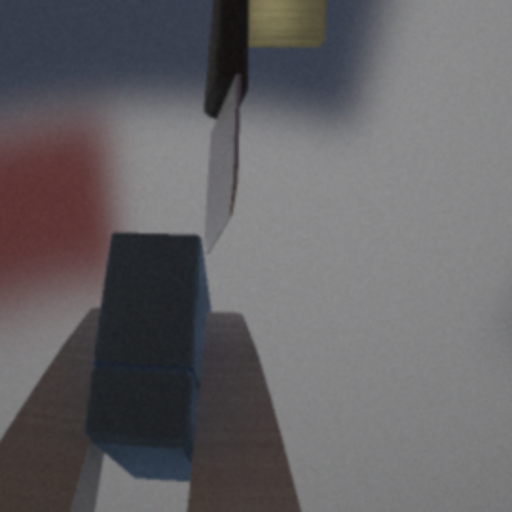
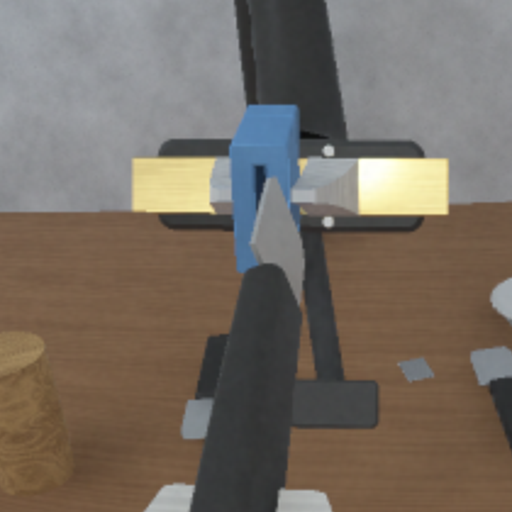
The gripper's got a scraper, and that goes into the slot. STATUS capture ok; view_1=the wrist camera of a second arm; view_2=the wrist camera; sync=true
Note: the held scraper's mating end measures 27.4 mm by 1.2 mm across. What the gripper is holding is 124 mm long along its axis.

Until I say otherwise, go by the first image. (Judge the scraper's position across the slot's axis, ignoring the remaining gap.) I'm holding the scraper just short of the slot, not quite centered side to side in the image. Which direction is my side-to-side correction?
Leftward.

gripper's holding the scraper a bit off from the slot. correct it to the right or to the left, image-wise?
to the left

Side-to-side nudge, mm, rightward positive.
-11 mm

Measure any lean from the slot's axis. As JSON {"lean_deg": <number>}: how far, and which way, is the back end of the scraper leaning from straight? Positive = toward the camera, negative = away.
{"lean_deg": 2}

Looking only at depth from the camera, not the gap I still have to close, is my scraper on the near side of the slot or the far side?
It's on the far side.

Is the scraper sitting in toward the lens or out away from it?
out

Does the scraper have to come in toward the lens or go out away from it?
in
